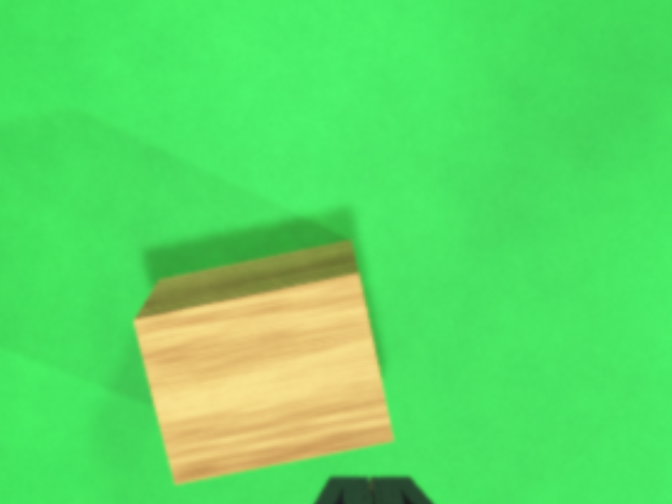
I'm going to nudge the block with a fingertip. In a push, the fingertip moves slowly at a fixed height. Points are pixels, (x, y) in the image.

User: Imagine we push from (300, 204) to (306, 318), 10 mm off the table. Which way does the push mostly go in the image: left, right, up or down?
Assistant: down

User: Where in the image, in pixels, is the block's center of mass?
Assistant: (268, 354)

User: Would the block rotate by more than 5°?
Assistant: Yes
